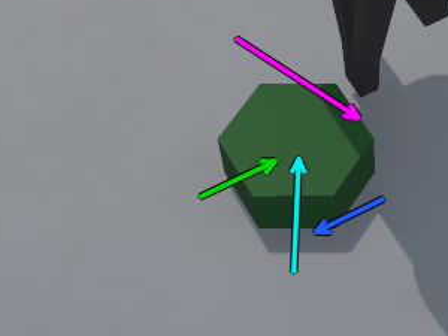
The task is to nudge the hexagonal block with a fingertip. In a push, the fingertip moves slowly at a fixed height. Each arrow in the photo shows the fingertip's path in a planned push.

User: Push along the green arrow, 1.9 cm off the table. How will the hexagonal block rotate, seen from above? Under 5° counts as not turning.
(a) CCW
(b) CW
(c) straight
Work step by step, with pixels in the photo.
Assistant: The push goes from (201, 196) to (274, 161).
In the photo, it goes mostly right.
The center of mass is at (297, 155). Projected to the push's height, it's at (296, 148).
The push's line passes through the center of mass.
Pushing right, through the center of mass, slides it with almost no turn.
Answer: c
